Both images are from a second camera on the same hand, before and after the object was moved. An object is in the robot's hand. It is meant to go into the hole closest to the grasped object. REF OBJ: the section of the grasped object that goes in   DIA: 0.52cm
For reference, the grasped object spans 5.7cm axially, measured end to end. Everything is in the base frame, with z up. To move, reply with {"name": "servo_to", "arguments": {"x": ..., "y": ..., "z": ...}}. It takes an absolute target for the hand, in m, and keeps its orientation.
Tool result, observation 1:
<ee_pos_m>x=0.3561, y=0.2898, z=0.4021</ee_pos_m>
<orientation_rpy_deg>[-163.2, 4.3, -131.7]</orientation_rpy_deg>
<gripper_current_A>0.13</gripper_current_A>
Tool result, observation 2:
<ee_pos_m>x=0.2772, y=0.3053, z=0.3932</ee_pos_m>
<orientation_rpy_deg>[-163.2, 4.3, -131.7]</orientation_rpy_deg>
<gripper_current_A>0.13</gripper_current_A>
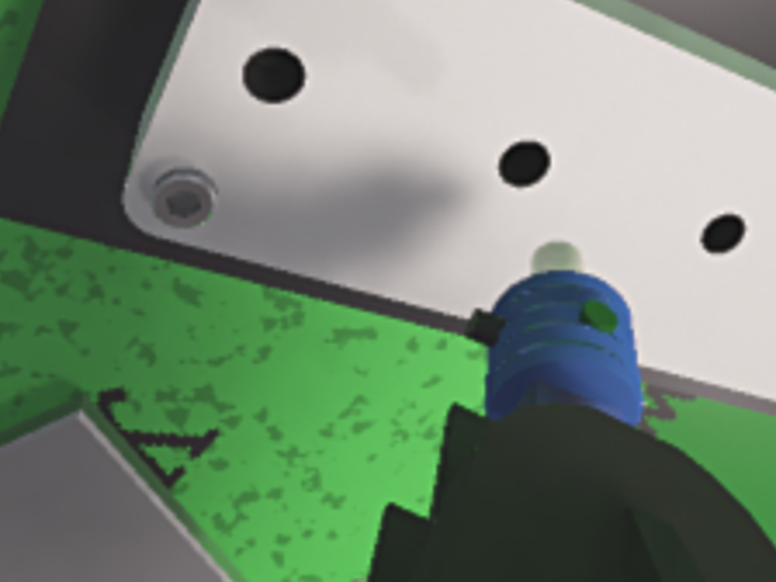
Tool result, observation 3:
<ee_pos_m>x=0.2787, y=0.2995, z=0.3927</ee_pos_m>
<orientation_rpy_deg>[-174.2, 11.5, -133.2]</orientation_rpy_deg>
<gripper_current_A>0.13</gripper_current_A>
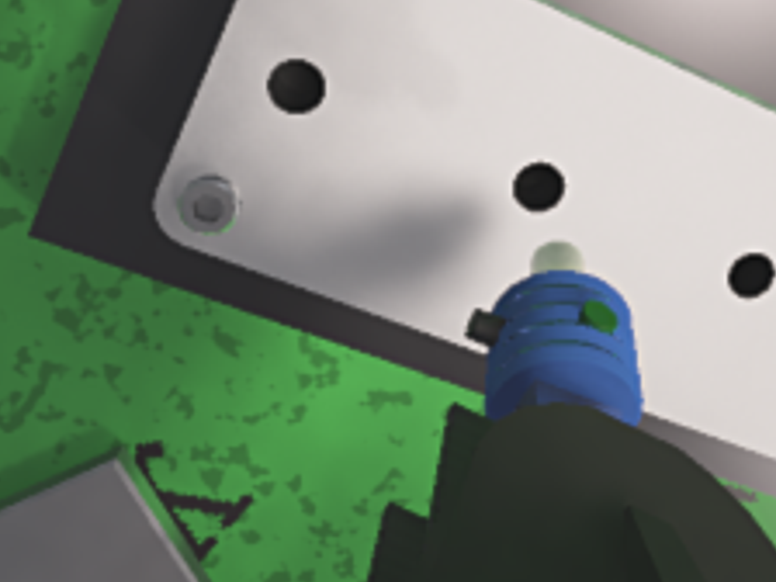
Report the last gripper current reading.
0.13 A
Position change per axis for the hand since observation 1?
x=-0.0774, y=0.0097, z=-0.0094
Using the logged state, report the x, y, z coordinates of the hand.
x=0.2787, y=0.2995, z=0.3927
